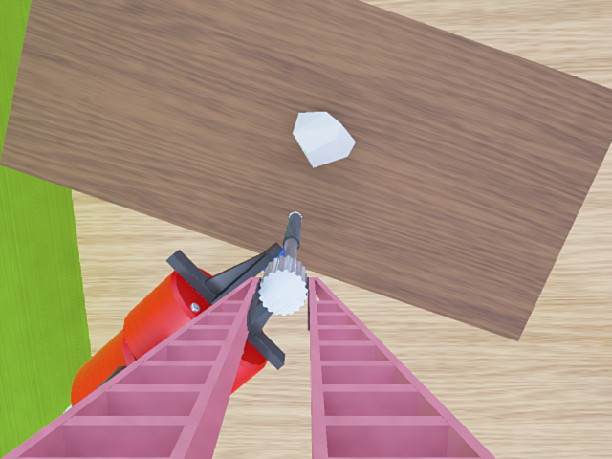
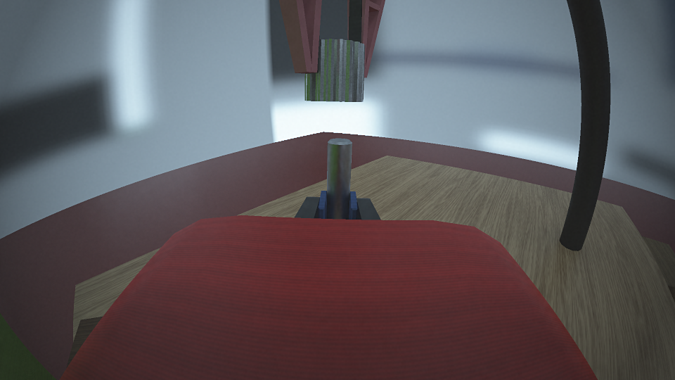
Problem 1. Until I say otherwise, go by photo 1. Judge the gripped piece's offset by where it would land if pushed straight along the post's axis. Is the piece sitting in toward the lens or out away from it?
in
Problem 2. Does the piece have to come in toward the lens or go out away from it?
out
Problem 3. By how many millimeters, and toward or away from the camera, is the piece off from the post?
3 mm toward the camera.
